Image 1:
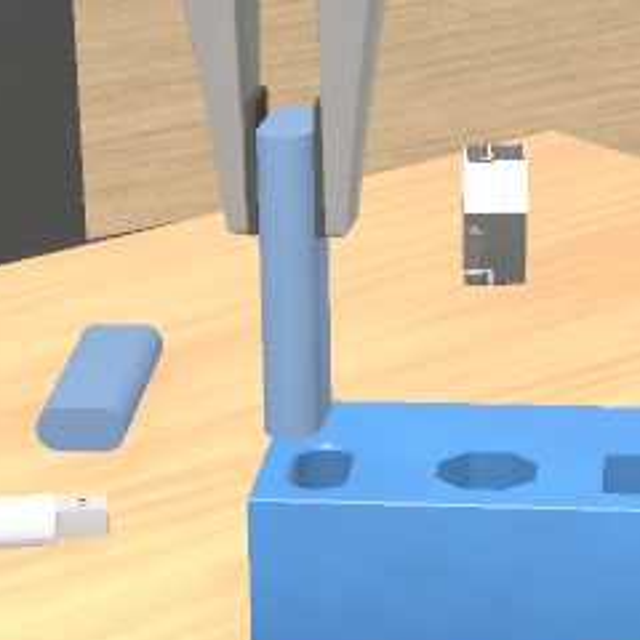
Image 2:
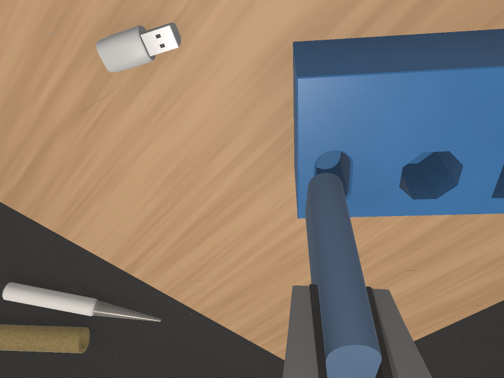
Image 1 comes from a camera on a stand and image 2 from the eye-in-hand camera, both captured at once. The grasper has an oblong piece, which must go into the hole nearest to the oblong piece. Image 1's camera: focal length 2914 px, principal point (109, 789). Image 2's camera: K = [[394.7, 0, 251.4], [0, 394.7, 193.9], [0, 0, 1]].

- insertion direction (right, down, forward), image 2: [0.05, -0.60, 0.80]
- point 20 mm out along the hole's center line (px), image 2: (340, 215)
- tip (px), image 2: (323, 199)
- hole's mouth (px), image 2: (332, 179)
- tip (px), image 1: (298, 419)
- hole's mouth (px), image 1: (321, 466)
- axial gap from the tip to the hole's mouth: 10.5 mm
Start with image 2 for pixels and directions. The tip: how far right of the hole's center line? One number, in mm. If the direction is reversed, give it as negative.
-4.5
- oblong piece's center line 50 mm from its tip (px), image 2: (342, 327)
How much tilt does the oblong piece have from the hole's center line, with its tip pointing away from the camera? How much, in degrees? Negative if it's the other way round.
0
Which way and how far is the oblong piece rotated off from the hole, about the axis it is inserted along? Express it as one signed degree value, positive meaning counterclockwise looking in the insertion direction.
-5°
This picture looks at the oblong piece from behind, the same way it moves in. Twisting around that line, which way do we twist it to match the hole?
Counterclockwise.
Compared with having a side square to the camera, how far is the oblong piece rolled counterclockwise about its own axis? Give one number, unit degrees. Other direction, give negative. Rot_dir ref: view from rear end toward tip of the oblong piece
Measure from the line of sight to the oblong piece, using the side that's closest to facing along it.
-13
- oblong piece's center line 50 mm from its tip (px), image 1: (293, 180)
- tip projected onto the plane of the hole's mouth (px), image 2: (320, 182)
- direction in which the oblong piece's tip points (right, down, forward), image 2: [0.05, -0.60, 0.80]
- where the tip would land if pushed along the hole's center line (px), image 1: (299, 467)
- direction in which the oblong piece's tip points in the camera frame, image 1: [0.05, 0.88, 0.47]
